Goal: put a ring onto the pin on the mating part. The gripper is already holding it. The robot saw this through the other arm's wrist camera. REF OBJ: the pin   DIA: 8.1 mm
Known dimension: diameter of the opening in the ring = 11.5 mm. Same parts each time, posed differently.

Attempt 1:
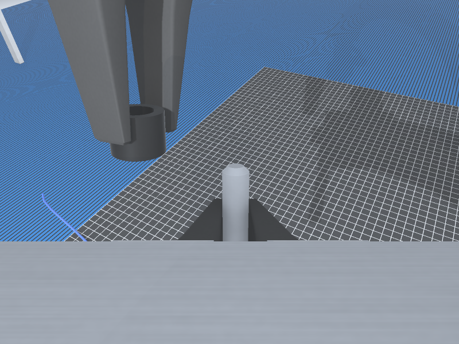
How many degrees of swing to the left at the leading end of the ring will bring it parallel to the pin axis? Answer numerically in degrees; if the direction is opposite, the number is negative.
-1.0
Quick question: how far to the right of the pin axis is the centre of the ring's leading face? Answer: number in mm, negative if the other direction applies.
-29
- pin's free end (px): (235, 165)
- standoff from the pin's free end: 1 mm

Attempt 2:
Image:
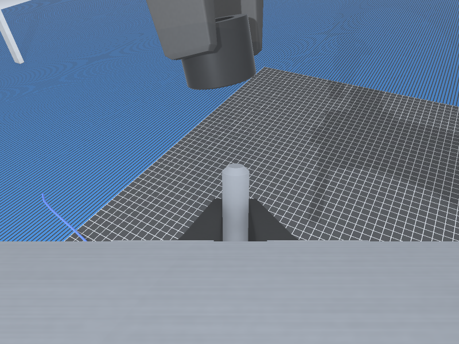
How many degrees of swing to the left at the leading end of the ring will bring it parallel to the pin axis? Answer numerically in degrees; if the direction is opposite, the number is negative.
10.5
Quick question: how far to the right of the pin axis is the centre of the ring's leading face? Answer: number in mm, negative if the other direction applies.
-4
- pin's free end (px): (235, 165)
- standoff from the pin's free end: 25 mm

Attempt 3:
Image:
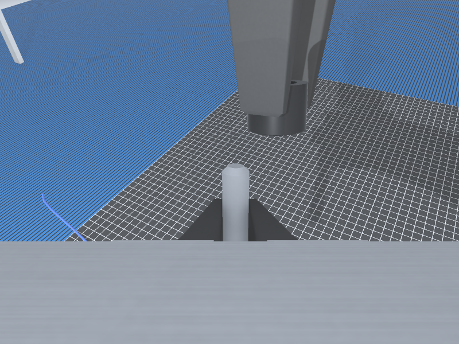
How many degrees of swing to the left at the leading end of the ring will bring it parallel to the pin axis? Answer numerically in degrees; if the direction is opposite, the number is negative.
1.6
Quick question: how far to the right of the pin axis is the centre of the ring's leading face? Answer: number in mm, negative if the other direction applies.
12
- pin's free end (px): (235, 165)
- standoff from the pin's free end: 10 mm

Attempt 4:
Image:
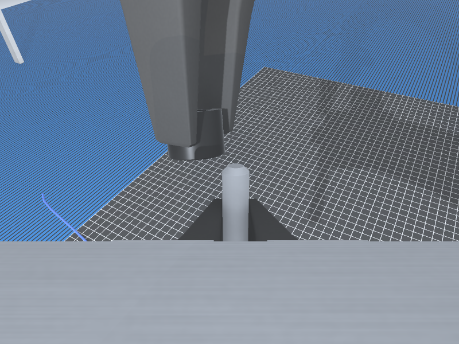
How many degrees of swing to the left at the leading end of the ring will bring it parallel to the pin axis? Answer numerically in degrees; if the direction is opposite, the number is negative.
3.9
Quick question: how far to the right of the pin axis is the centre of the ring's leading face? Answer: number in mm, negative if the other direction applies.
-12
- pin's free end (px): (235, 165)
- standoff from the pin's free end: 1 mm

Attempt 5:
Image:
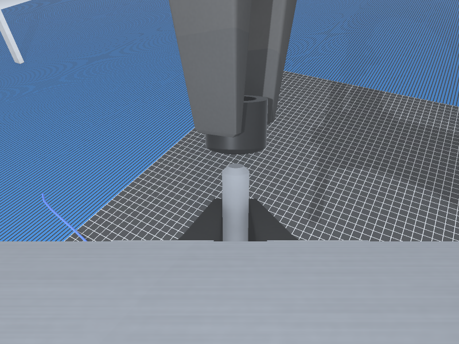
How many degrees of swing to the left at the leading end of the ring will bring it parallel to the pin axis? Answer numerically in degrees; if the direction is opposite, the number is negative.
0.0
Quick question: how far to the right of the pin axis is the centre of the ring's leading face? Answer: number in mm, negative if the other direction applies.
0
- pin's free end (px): (235, 165)
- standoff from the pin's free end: 6 mm

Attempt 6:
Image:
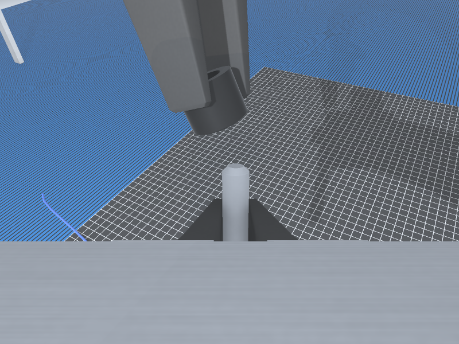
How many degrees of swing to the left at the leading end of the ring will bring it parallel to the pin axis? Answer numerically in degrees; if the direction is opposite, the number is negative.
22.6
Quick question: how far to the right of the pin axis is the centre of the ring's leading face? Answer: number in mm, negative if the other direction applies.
-4
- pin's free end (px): (235, 165)
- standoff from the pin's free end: 12 mm

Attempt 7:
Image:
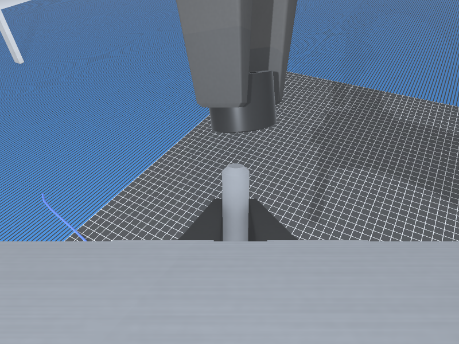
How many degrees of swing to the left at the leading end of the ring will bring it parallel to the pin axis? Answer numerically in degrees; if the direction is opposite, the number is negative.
6.3
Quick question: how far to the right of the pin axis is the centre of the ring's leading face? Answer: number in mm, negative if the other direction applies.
2
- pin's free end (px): (235, 165)
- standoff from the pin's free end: 13 mm
